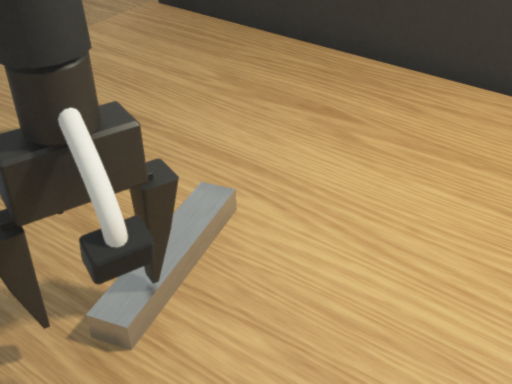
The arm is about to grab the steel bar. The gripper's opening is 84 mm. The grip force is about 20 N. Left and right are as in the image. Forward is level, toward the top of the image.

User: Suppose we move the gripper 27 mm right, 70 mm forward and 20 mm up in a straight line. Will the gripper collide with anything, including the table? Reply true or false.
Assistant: false
